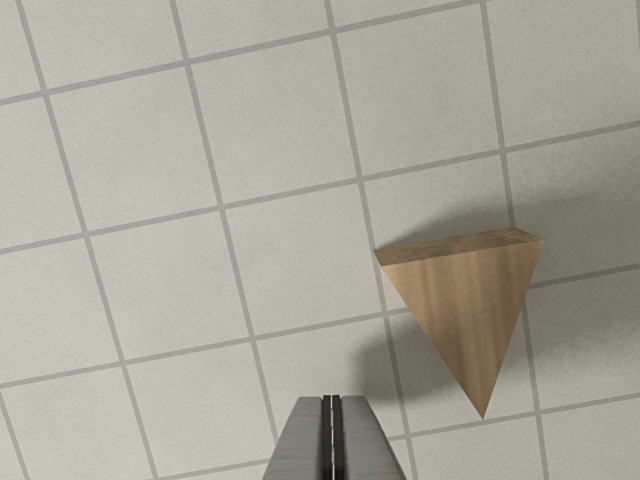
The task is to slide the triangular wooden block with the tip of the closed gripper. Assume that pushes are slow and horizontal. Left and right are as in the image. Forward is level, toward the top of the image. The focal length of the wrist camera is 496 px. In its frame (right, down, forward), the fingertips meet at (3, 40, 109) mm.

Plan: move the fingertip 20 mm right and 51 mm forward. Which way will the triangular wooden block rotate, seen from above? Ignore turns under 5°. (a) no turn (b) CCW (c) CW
c

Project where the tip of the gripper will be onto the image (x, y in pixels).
(431, 191)

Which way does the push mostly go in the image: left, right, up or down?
up

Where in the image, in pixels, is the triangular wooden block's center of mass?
(458, 299)

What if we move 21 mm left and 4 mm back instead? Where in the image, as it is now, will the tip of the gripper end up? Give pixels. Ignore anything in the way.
(238, 439)
